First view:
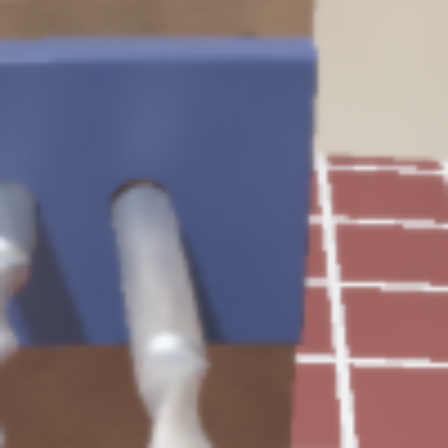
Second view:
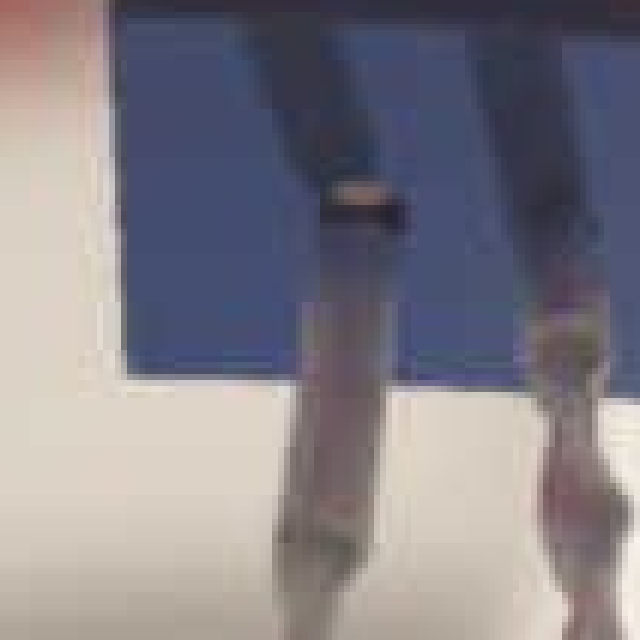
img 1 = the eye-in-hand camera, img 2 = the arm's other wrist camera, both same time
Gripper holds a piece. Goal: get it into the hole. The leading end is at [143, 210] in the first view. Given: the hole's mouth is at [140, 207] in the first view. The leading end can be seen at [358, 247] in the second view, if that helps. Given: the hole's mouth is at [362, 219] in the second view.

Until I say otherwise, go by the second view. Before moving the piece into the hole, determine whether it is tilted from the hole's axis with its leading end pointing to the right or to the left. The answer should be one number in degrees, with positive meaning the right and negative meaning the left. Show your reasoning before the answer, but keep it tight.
Leading end at [358, 247]
30 mm back along its center line: [321, 557]
If it were straight, that would be at [360, 564]
The difference has a component of 38.6 px to the left
At about 17.48 px/mm, that's 38.6 / 17.48 = 2.2 mm
Its tail end leans asin(2.2 / 30) = 4° that way, so its leading end points to the right
So: +4
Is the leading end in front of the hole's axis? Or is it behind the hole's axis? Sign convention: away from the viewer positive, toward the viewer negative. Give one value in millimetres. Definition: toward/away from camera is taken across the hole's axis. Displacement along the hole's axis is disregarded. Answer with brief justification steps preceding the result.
The second view: leading end at [358, 247], hole at [362, 219]
The first view: leading end at [143, 210], hole at [140, 207]
Let g be the gap along the axis, d the offset away from the second view's camera, and s the offset to the right in the second view
s ≈ -0.3 mm
In the second view it looks 2.0 mm out along the axis: 0.59 g + 0.8 d = 2.0
In the first view it looks 0.3 mm out along the axis: 0.42 g - 0.91 d + 0.06 s = 0.3
Solving: g = 2.4 mm, d = 0.7 mm
So: +0.7
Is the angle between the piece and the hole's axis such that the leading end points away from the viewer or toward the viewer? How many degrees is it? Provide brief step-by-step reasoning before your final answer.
If it were straight, the piece would be seen about 37° from end-on
It's seen about 37° from end-on
Its tail end leans 37 - 37 = 0°
So: 0 deg
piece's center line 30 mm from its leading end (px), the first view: [172, 371]
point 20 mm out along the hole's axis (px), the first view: [140, 302]
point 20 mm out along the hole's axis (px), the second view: [364, 411]
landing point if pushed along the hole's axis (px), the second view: [358, 227]
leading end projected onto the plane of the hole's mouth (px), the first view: [142, 200]
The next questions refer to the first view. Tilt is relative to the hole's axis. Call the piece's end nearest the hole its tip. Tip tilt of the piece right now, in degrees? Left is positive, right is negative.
+4°
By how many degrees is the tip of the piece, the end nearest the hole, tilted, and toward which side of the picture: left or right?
4° to the left
